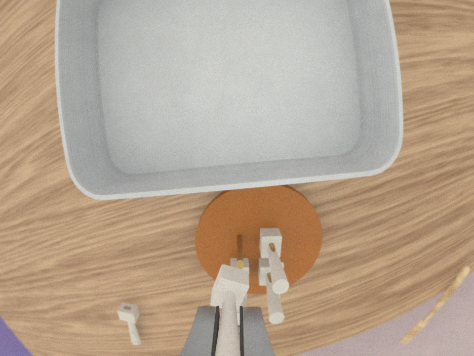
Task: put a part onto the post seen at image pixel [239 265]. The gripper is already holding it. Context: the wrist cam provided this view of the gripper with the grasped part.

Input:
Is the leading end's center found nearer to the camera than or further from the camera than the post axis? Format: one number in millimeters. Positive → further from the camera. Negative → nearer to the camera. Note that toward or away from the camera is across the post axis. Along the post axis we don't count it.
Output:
-7

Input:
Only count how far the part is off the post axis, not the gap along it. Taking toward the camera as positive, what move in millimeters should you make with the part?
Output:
-7 mm

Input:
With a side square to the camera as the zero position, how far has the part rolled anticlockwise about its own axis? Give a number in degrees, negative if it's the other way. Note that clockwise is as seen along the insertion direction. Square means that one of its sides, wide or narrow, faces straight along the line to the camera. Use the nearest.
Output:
-17

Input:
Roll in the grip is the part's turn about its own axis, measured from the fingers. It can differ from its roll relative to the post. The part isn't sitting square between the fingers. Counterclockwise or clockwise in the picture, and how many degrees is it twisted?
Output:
Clockwise, 19°

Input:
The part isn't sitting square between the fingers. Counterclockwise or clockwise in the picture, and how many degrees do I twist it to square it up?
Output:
Counterclockwise, 19°

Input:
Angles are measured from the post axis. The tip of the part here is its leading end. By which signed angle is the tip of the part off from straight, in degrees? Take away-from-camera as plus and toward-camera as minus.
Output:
+5°

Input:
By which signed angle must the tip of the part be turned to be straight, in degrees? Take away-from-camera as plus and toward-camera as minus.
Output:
-5°

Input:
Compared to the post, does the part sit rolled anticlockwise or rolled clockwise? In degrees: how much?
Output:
Clockwise, 19 degrees
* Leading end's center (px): (229, 280)
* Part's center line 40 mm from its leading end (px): (227, 346)
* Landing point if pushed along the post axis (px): (230, 254)
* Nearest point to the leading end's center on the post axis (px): (240, 292)
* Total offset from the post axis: 9 mm
